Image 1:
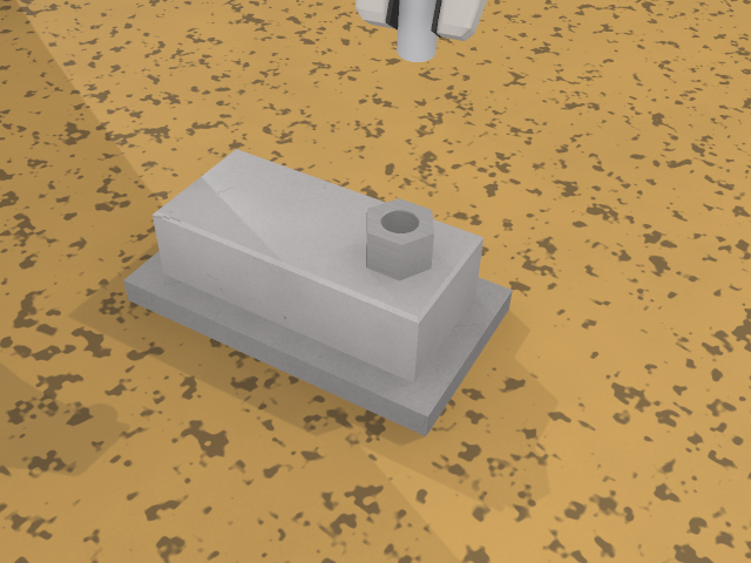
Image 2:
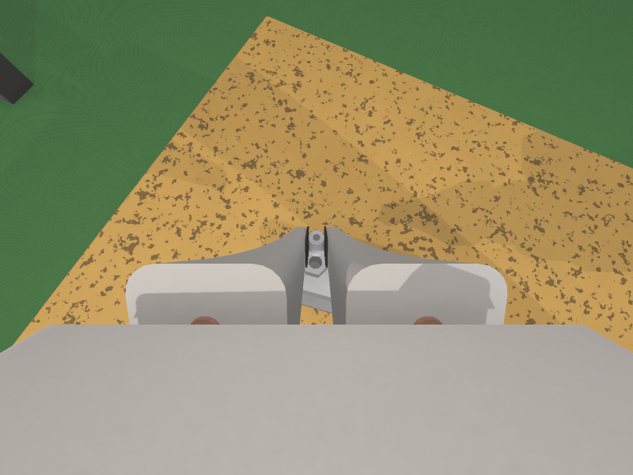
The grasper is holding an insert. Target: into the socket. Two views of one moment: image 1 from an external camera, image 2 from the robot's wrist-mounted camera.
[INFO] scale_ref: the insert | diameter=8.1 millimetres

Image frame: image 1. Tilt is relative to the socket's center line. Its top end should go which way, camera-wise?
Away from the camera.
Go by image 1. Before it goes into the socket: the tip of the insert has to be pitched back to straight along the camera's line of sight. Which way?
Toward the lens
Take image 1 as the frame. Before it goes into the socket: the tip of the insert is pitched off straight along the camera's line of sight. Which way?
Away from the lens
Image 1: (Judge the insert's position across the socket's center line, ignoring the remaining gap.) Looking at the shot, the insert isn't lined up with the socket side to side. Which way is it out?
Right
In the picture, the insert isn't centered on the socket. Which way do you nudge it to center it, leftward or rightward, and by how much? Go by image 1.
Leftward, 1.6 mm
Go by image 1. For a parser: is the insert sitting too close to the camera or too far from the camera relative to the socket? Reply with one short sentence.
It is too far from the camera.
